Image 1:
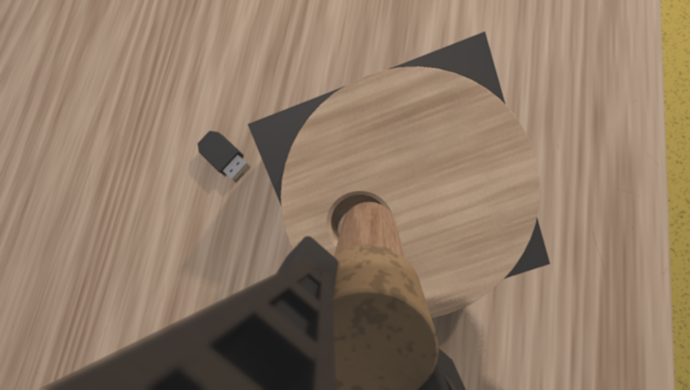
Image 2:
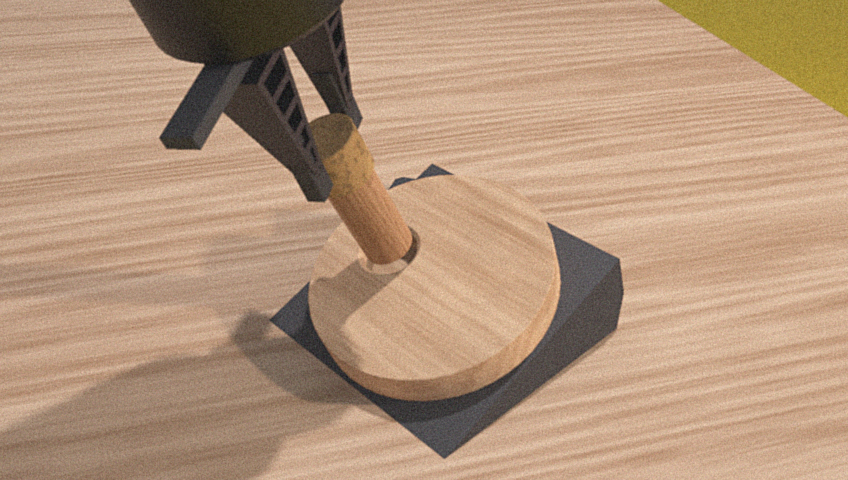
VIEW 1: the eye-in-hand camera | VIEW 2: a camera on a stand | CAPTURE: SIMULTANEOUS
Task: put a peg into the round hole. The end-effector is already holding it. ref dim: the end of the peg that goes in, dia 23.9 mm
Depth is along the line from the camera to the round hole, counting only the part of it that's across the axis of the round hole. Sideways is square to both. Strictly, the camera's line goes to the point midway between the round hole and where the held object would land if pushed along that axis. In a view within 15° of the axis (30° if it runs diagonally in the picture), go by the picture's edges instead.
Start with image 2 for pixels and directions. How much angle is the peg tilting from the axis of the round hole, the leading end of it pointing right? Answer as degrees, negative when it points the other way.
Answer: +5
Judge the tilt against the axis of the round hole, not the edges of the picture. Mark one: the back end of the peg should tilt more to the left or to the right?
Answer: right
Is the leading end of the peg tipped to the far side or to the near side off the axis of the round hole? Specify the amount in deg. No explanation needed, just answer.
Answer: near side, 2°
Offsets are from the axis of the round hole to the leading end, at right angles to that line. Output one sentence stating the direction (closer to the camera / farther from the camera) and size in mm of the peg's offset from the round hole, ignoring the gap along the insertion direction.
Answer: The peg is 4.0 mm closer to the camera.
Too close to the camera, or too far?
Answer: Too close.
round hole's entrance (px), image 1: (359, 224)
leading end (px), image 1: (369, 228)
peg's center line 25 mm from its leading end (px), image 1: (369, 252)
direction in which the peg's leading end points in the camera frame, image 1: [0.07, -0.24, 0.97]
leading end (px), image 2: (388, 244)
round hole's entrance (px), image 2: (389, 248)
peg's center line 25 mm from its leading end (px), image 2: (367, 210)
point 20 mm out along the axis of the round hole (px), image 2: (376, 222)
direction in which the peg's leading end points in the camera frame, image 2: [0.34, 0.60, 0.72]
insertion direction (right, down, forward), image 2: [0.25, 0.61, 0.75]
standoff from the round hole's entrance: 7.4 mm
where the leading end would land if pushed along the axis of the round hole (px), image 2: (392, 253)
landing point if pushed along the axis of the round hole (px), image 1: (368, 223)
